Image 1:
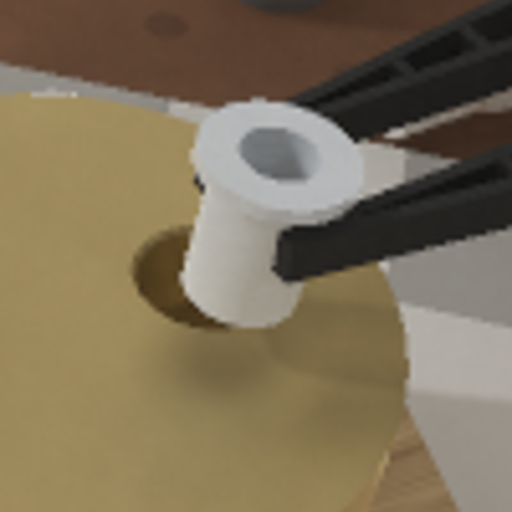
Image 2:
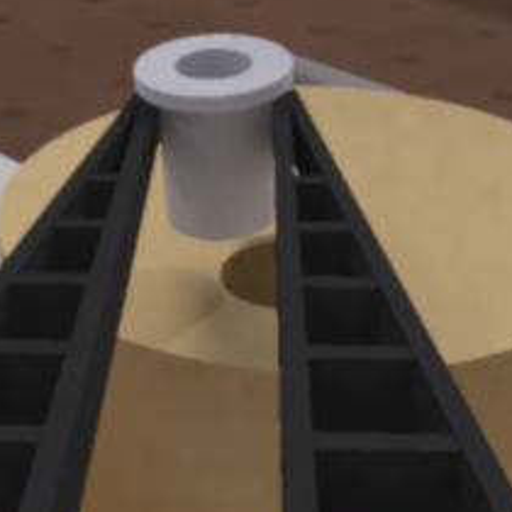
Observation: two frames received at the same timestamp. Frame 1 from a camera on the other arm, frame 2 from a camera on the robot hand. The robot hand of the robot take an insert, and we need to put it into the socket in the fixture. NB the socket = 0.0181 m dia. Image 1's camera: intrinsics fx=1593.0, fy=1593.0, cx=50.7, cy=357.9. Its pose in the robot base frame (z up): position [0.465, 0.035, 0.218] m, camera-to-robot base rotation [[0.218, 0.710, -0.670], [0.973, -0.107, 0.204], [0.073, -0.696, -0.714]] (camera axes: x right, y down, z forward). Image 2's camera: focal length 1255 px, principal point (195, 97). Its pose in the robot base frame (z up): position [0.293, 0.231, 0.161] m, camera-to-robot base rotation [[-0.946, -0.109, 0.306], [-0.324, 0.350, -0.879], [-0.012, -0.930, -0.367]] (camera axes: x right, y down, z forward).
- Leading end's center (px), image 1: (239, 285)
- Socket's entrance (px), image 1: (208, 275)
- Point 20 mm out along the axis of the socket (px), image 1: (232, 150)
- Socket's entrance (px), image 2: (291, 269)
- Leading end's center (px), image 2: (221, 212)
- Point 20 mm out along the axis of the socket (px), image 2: (293, 122)
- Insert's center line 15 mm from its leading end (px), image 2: (215, 103)
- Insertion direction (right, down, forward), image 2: [0.01, 0.93, 0.37]
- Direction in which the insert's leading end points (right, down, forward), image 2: [0.06, 0.91, 0.41]
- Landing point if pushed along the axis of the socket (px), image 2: (221, 259)
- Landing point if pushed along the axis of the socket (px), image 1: (231, 326)
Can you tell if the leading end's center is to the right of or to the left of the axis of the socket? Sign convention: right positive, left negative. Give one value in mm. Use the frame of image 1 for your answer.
+4.0
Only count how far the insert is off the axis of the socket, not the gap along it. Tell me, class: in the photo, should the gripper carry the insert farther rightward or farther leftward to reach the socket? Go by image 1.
It should carry it farther leftward.
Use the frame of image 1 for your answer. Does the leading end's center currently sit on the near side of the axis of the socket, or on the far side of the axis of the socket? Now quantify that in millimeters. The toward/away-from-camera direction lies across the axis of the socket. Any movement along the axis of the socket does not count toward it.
8.2 mm to the near side
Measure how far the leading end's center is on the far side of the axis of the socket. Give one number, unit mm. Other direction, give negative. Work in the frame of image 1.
-8.2
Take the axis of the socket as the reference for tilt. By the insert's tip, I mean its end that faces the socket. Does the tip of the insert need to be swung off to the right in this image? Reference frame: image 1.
Yes.
